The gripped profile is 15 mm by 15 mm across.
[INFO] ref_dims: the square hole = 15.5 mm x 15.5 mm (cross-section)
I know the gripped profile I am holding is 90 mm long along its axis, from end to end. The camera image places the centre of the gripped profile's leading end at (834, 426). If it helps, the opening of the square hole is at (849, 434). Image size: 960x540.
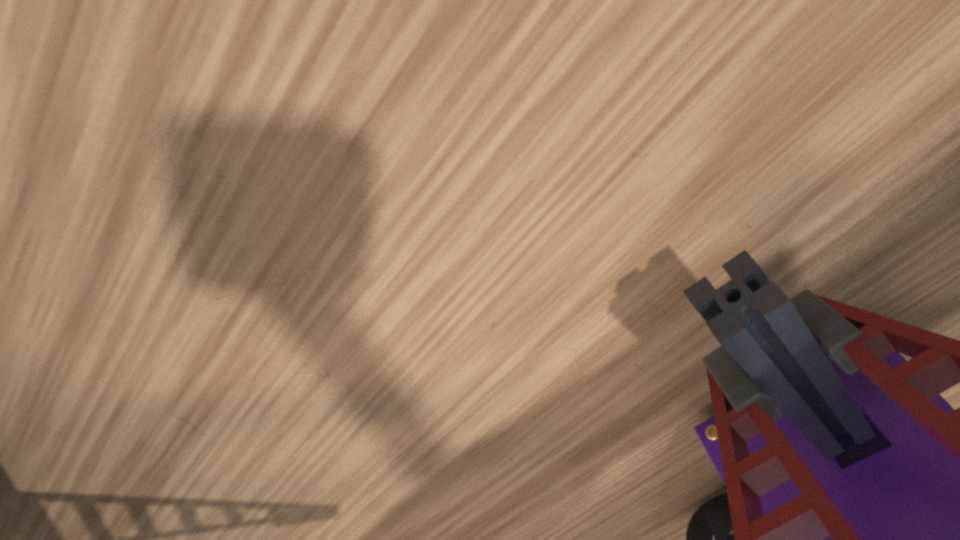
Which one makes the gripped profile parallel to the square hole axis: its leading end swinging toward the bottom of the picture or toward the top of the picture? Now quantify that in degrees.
0°
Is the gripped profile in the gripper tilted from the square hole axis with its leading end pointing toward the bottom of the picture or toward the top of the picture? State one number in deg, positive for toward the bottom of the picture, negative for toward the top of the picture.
0
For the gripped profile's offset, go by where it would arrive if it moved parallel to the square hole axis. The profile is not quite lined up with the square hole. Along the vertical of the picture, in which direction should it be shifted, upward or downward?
Downward
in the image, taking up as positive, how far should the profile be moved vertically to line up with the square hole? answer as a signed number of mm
-1 mm
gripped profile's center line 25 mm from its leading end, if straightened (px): (813, 399)
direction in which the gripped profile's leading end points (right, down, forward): [0.63, 0.47, 0.61]
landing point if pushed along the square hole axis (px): (839, 433)
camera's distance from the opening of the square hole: 20.8 cm
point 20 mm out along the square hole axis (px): (834, 414)
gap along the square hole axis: 7 mm
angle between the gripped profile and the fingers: 69°
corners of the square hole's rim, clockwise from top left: (809, 424), (855, 401), (892, 445), (841, 469)
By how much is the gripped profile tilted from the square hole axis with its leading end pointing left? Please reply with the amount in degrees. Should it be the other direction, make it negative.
0
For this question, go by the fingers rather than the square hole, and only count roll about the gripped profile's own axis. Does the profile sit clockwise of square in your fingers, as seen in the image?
Yes
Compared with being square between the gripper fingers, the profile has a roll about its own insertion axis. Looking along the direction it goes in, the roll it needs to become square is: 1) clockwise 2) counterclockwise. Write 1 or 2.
2
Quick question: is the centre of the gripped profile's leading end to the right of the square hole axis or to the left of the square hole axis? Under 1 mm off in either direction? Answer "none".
left
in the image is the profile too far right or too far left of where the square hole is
too far left
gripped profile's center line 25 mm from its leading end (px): (813, 399)
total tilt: 0°
